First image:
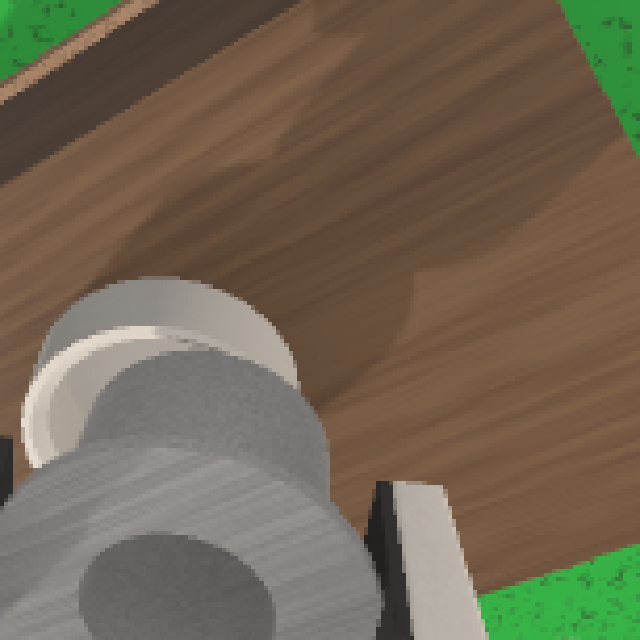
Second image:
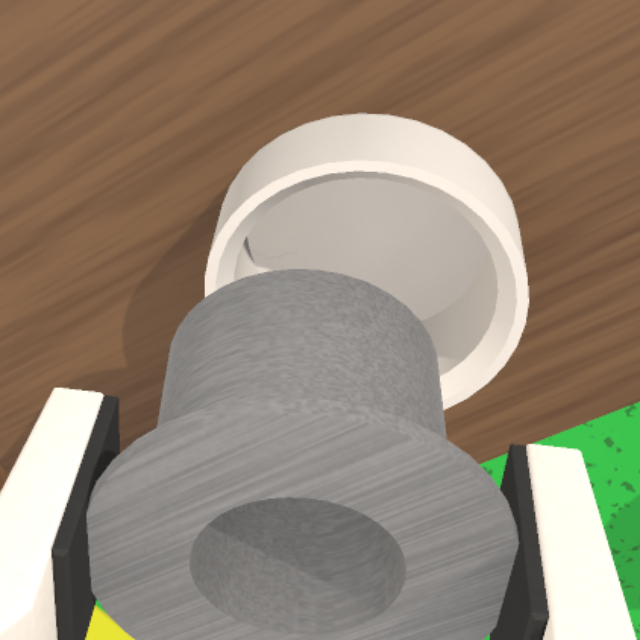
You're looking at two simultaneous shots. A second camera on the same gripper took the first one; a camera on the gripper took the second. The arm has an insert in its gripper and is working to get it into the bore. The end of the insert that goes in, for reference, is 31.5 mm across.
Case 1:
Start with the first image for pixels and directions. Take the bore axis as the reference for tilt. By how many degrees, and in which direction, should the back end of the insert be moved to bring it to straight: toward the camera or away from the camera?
4°, away from the camera
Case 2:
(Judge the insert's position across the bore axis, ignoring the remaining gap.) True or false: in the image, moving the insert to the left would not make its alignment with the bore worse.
True
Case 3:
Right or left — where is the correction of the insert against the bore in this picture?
Left
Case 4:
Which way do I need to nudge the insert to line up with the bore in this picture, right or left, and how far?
Left, 6.2 mm
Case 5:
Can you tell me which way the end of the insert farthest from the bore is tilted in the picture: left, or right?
Left
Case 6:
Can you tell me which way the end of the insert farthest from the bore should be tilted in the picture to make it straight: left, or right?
Right
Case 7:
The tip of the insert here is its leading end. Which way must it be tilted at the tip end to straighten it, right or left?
left
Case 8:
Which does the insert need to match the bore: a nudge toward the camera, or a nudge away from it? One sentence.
It needs a nudge away from the camera.
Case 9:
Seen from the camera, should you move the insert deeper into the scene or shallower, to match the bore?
Deeper
